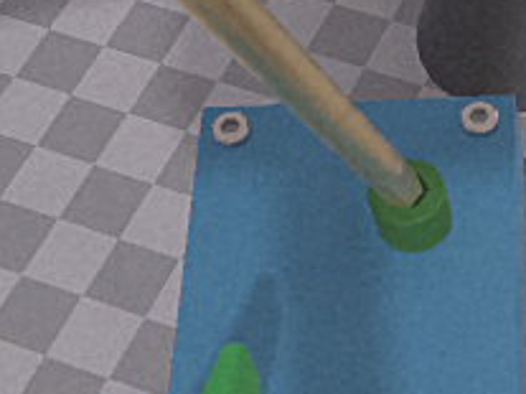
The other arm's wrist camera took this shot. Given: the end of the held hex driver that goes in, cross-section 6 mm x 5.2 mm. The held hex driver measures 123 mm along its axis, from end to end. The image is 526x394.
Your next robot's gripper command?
Tilt the held hex driver's back end 12 degrees right and 12 degrees farther from the camera, pivoting on its leading end. Turn it 12 degrees counterclockwise, as seen from its back end. Shift the held hex driver 1.2 mm farther from the camera. Then slide it straight in.
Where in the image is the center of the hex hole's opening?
[405, 189]
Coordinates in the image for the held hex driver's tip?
[403, 190]
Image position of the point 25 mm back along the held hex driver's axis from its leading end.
[340, 125]
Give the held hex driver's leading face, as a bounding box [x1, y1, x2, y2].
[385, 172, 422, 208]
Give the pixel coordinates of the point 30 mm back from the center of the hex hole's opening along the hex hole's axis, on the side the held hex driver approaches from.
[365, 51]
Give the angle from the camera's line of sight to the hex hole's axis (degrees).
35
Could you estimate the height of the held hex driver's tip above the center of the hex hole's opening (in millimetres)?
1.7
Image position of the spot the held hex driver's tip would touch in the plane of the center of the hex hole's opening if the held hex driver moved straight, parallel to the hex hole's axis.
[405, 196]
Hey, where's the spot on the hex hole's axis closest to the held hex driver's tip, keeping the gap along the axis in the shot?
[403, 183]
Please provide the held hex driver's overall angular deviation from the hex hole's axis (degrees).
17
